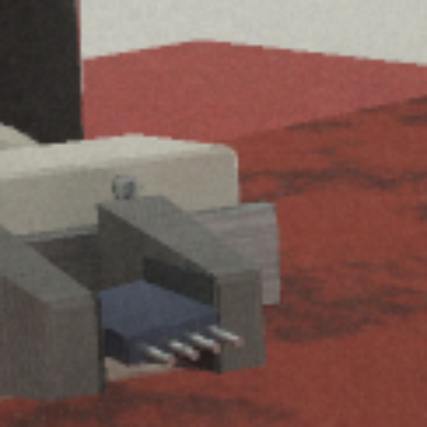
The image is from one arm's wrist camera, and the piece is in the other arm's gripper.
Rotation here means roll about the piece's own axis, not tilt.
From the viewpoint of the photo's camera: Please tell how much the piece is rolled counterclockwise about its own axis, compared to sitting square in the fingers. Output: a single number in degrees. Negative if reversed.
+5

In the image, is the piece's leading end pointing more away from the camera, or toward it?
Toward
